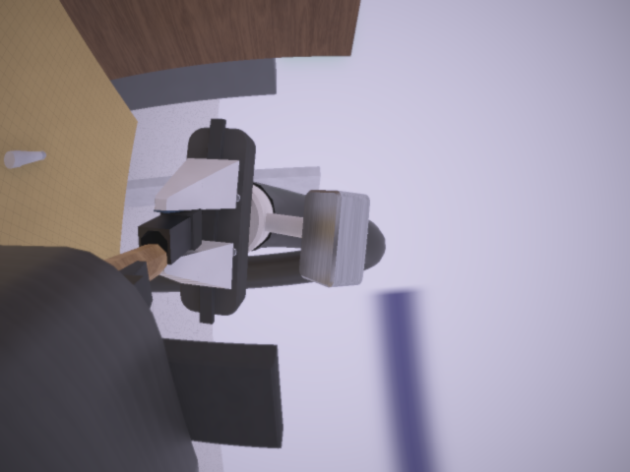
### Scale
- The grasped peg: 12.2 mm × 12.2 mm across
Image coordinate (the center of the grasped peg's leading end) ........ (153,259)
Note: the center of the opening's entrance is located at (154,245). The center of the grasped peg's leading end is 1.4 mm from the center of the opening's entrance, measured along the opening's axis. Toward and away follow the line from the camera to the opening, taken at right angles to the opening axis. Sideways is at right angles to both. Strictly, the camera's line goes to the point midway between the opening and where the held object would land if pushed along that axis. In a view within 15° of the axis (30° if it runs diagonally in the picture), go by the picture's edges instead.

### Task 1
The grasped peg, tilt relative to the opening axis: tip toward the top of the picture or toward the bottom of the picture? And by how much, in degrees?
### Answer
4° down
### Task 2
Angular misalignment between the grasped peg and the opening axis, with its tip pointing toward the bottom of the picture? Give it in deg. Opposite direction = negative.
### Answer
4
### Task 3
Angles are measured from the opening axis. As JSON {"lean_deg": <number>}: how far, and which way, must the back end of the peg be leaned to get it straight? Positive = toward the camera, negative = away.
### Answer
{"lean_deg": -12}
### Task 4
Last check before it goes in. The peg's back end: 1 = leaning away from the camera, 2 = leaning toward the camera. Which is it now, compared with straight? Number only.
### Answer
2
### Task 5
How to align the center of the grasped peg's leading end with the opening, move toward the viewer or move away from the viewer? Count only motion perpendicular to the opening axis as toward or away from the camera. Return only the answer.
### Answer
Toward
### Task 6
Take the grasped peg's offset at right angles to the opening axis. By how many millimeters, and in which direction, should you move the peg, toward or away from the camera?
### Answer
3.0 mm toward the camera
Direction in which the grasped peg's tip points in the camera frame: [-0.13, -0.09, 0.99]
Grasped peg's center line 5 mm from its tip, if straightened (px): (148,263)
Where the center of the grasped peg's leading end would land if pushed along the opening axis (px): (155,258)
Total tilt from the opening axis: 13°
